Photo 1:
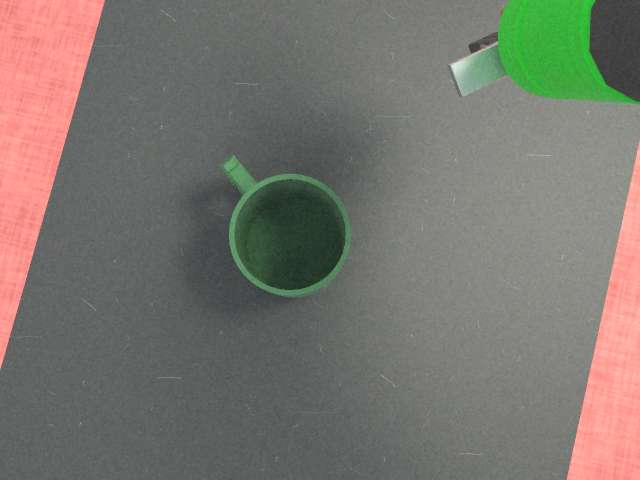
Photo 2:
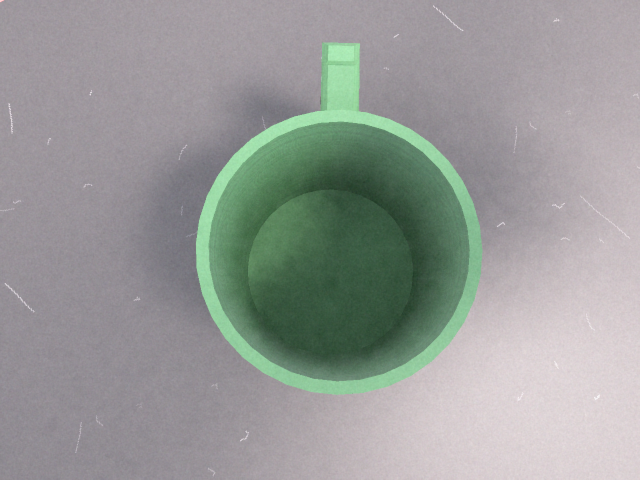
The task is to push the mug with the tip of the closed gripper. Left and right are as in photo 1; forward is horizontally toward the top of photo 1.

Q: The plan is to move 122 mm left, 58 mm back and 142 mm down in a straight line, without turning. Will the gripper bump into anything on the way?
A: Yes.
